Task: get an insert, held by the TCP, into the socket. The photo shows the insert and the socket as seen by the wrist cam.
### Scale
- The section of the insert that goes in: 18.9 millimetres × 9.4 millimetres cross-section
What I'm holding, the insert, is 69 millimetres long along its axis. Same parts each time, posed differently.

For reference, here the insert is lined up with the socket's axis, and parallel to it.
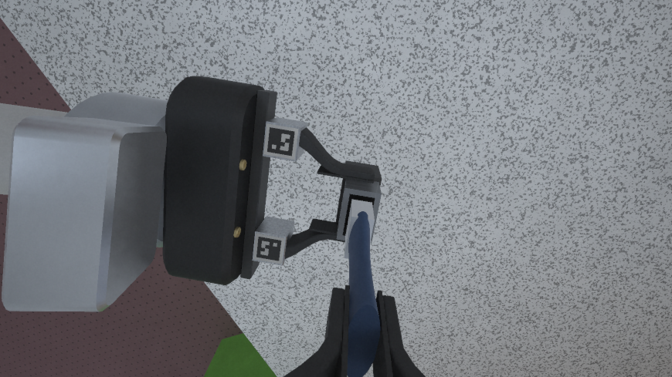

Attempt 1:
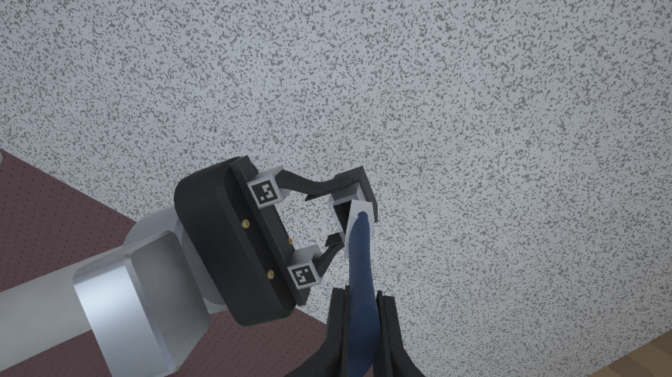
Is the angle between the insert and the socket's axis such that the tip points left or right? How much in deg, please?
left, 4°

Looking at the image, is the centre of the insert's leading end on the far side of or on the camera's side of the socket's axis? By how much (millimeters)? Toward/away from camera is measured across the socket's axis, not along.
camera's side, 11.3 mm

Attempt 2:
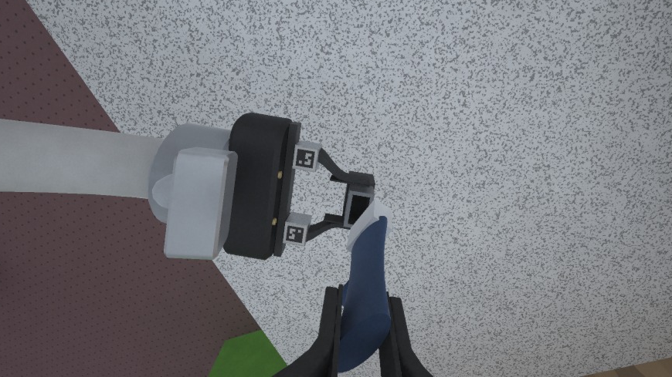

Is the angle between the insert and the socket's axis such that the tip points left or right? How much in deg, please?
right, 5°

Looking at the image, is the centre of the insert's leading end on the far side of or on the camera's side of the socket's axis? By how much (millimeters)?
camera's side, 21.5 mm

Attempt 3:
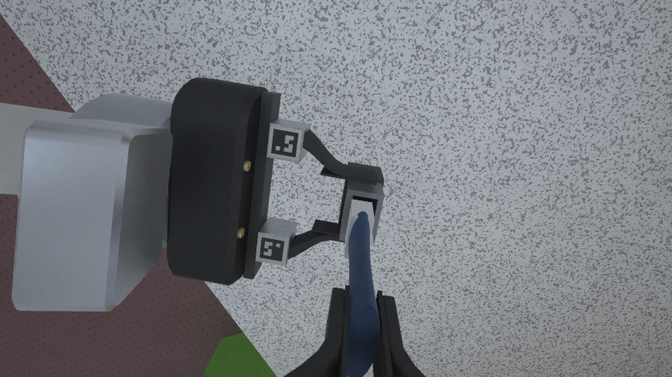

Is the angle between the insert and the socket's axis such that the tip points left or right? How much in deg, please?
0°

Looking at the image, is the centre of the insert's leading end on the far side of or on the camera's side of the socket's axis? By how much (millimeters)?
camera's side, 1.1 mm

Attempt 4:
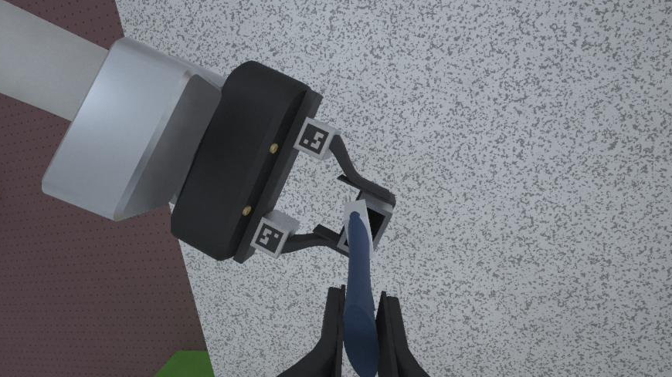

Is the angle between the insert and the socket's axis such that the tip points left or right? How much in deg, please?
left, 8°

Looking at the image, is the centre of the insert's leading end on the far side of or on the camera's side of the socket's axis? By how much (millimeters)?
camera's side, 5.3 mm

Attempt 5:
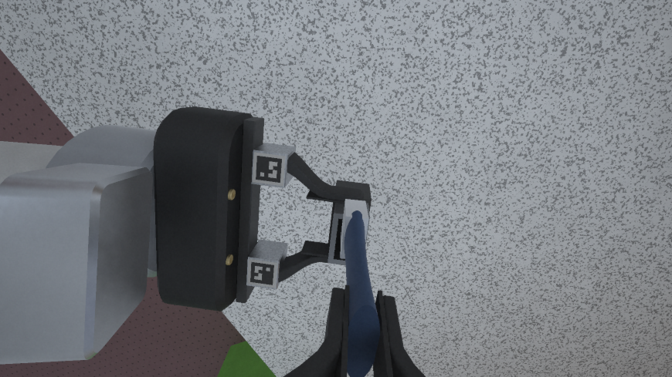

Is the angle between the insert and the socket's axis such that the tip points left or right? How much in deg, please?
left, 2°

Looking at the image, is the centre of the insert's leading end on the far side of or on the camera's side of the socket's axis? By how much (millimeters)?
camera's side, 12.1 mm

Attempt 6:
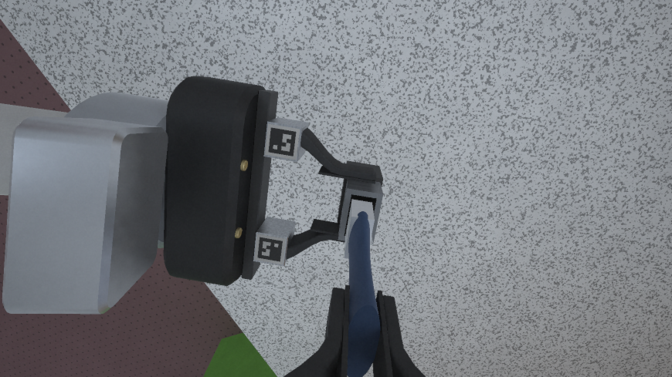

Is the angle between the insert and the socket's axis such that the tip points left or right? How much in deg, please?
0°

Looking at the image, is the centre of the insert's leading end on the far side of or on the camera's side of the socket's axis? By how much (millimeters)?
camera's side, 0.1 mm

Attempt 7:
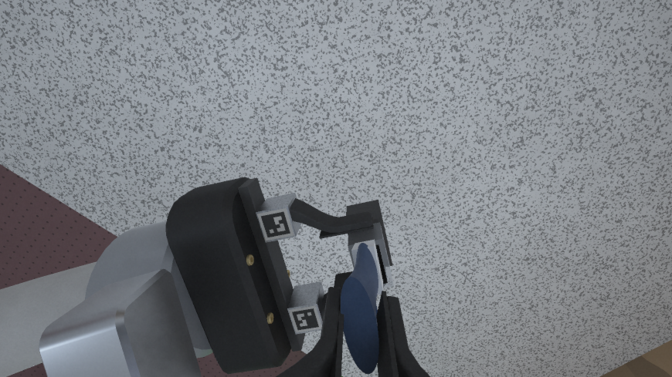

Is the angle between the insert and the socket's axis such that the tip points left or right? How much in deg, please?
right, 3°

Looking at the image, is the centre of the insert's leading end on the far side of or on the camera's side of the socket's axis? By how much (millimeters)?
camera's side, 5.1 mm
